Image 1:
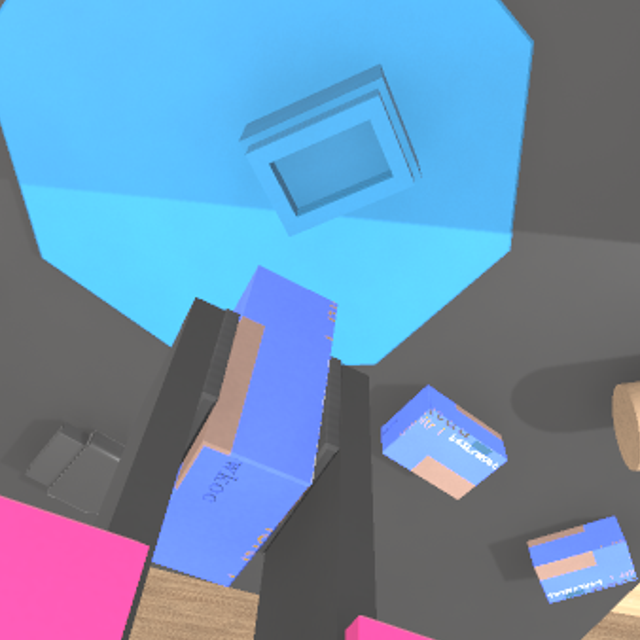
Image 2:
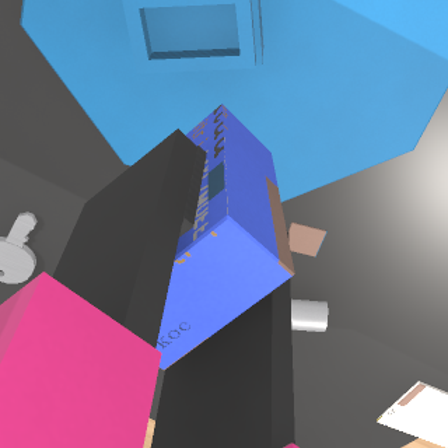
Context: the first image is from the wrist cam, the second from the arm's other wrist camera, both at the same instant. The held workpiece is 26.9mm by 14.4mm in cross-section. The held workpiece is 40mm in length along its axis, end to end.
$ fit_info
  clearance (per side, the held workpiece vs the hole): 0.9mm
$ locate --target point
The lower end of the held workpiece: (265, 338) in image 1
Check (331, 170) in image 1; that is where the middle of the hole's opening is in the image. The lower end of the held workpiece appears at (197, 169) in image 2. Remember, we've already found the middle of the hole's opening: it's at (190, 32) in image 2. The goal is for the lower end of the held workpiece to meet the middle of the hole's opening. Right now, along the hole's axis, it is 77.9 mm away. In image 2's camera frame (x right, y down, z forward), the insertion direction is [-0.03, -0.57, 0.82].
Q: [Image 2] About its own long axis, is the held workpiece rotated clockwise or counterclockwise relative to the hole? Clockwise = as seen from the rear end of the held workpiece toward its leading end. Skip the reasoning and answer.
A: Counterclockwise
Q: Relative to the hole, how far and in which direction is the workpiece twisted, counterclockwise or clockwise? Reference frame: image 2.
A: It's twisted 37° counterclockwise.
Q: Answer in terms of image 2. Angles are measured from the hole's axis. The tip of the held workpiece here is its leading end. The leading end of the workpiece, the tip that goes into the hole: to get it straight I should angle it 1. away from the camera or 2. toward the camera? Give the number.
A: 2
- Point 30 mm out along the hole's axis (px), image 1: (328, 214)
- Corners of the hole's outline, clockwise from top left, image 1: (268, 163), (369, 119), (393, 176), (296, 217)
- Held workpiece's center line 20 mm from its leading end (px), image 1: (244, 418)
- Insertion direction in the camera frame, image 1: [-0.03, -0.57, 0.82]
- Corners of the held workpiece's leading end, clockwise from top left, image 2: (123, 187), (222, 102), (271, 152), (175, 229)
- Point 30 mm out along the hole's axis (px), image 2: (177, 71)
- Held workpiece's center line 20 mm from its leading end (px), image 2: (195, 225)
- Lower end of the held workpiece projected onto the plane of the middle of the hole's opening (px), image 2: (224, 34)
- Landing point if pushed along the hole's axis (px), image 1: (295, 181)
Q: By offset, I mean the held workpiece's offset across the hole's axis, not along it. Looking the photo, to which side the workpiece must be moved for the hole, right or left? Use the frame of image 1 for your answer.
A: Right
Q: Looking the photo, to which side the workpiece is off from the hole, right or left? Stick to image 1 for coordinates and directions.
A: Left
